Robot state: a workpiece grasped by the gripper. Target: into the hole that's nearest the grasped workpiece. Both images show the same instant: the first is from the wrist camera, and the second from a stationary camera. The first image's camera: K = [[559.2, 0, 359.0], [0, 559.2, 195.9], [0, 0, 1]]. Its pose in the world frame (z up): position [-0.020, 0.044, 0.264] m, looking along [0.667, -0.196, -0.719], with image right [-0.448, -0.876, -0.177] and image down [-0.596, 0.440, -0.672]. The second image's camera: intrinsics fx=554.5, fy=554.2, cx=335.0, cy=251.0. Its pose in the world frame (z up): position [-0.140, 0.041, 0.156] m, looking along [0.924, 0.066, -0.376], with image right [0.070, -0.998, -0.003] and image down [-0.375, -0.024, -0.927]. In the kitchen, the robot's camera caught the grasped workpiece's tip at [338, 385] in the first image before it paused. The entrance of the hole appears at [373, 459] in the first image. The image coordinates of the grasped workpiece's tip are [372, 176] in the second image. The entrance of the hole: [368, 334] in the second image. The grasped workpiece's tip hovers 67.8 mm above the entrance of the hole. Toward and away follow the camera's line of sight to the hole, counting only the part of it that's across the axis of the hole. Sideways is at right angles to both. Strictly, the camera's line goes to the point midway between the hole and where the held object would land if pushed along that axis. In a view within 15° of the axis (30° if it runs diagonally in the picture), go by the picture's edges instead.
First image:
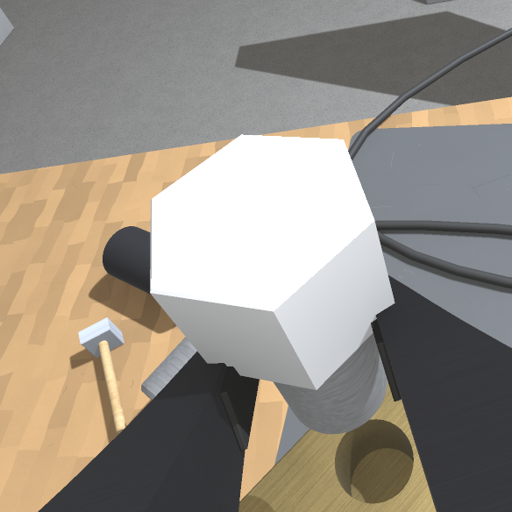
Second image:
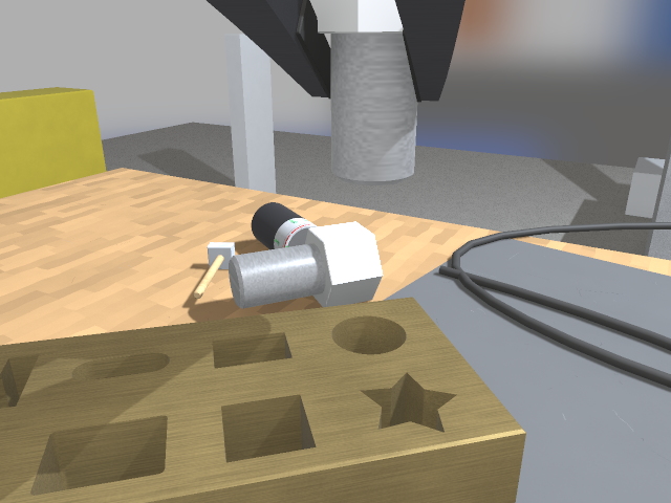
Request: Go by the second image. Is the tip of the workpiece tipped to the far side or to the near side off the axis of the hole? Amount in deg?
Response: 0 degrees
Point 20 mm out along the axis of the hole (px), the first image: [365, 441]
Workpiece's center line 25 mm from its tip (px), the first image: [319, 345]
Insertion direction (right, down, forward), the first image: [0.18, 0.67, 0.72]
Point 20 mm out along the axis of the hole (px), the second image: [369, 291]
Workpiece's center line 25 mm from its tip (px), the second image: [373, 107]
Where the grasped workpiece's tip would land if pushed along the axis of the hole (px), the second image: [368, 334]
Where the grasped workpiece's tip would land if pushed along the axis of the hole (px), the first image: [373, 459]
